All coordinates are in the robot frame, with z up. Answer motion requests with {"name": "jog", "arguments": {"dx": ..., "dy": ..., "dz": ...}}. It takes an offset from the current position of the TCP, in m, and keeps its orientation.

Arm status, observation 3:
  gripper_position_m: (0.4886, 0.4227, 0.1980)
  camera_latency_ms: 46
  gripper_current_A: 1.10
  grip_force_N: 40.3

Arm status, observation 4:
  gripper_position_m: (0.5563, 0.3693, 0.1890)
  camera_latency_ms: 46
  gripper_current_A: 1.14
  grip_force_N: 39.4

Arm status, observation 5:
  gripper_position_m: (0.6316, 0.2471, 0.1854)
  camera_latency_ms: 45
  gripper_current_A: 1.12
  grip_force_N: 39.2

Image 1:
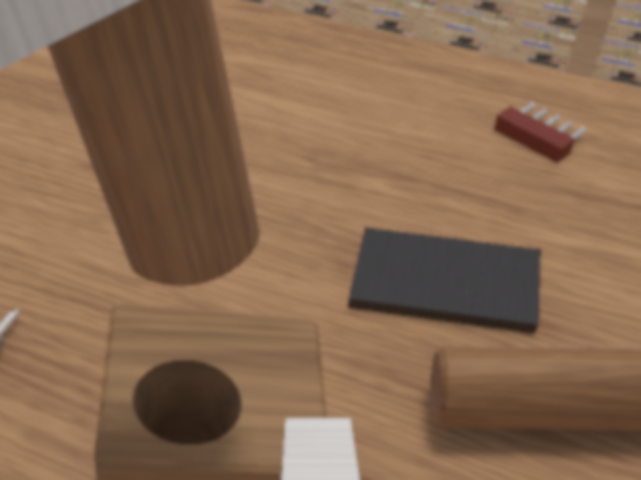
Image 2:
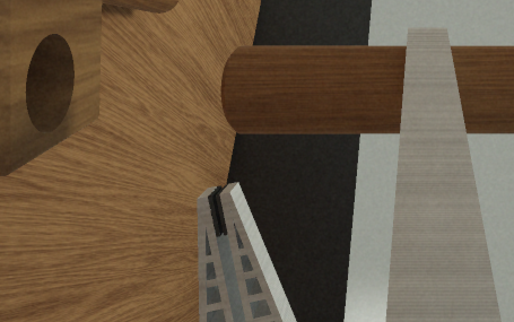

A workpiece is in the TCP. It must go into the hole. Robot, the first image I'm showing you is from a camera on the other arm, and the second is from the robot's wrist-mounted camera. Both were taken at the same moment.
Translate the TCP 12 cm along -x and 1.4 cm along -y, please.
{"name": "jog", "arguments": {"dx": -0.1200, "dy": -0.0140, "dz": 0.0000}}
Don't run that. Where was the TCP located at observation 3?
(0.4886, 0.4227, 0.1980)
